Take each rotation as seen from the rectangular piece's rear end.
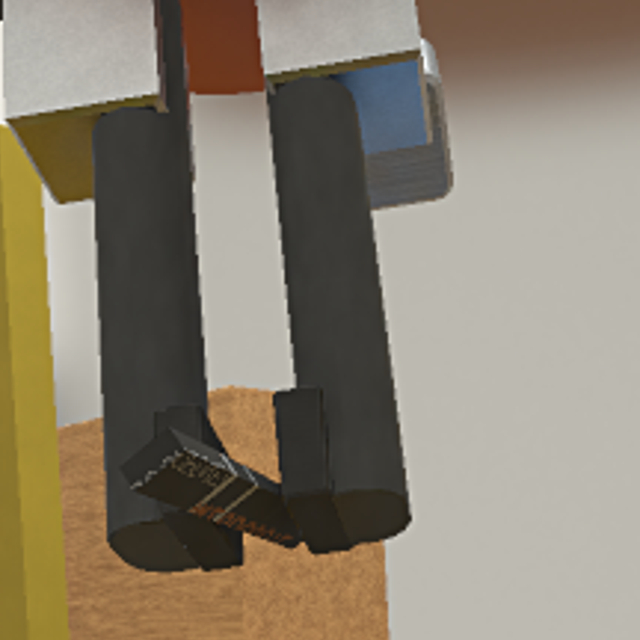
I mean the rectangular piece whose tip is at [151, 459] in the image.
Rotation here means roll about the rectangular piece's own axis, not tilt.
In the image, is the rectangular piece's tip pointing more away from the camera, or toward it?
Toward
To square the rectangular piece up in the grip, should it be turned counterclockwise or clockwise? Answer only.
Counterclockwise
